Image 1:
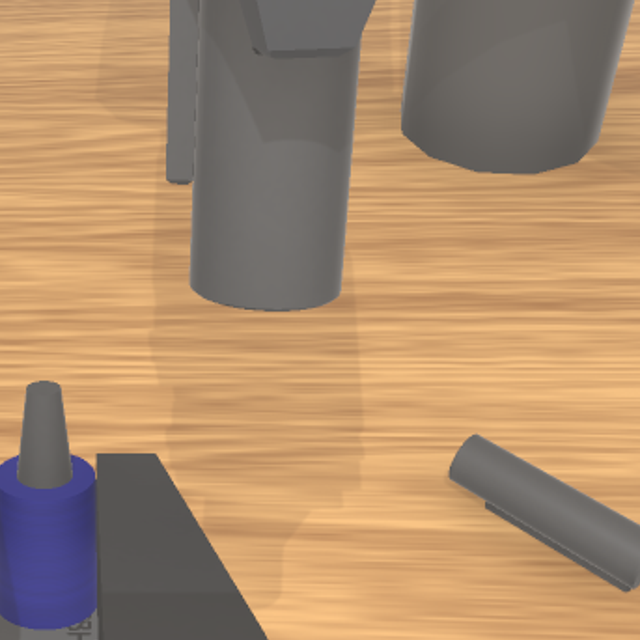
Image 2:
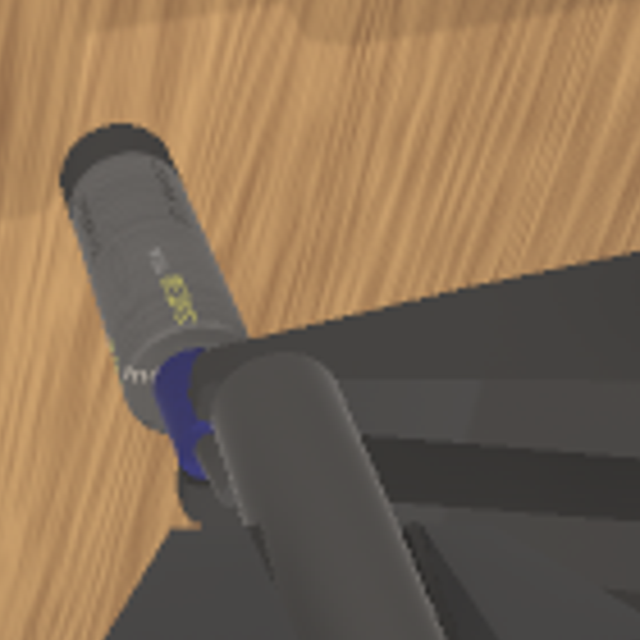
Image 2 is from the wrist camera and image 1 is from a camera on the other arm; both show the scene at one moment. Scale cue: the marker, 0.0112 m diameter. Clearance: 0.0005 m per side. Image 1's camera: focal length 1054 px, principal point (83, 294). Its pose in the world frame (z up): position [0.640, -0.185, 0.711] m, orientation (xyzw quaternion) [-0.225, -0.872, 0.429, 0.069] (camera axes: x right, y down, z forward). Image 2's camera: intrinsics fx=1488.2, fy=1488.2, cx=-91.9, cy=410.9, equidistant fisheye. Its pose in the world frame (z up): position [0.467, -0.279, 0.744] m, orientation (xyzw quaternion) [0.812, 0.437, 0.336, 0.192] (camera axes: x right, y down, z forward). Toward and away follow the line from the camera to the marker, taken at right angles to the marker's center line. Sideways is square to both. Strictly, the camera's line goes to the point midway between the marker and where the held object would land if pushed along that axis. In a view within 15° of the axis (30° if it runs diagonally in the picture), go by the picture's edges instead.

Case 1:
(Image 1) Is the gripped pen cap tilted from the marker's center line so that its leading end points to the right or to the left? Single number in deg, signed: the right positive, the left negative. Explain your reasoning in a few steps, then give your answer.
Leading end at (264, 288)
20 mm back along its center line: (276, 71)
If it were straight, that would be at (277, 72)
The difference has a component of 0.0 px to the left
At about 11.5 px/mm, that's 0.0 / 11.5 = 0.0 mm
Its rear end leans asin(0.0 / 20) = 0° that way
=> 0
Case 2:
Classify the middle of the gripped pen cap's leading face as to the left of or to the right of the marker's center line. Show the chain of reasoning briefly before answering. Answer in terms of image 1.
Leading end at (264, 288), marker at (43, 387)
Gap along the axis ≈ 10.0 mm
Pushed straight on, it lands at (258, 385)
Its miss has a component of 214.6 px to the right
Scale that way ≈ 10.35 px/mm
Offset = 214.6 / 10.35 = 20.7 mm
=> right
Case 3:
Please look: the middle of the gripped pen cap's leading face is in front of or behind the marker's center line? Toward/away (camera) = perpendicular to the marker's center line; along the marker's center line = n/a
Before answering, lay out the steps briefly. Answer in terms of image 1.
Image 1: leading end at (264, 288), marker at (43, 387)
Image 2: leading end at (274, 405), marker at (233, 496)
Let g be the gap along the axis, d the offset away from image 1's camera, and s the offset to the right in image 1
s ≈ 20.7 mm
In image 1 it looks 9.0 mm out along the axis: 0.91 g + 0.41 d - 0.05 s = 9.0
In image 2 it looks 7.5 mm across the axis (right is positive): -0.89 d + 0.45 s = 7.5
Solving: g = 10.1 mm, d = 2.0 mm
=> behind
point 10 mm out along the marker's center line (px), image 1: (42, 290)
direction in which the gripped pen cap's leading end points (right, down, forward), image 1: [0.00, 0.95, 0.31]
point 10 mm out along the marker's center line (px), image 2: (251, 550)
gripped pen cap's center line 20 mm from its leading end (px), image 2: (319, 526)
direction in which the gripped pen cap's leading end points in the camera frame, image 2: [-0.03, -0.59, 0.81]
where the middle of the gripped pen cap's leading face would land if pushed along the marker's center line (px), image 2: (252, 353)
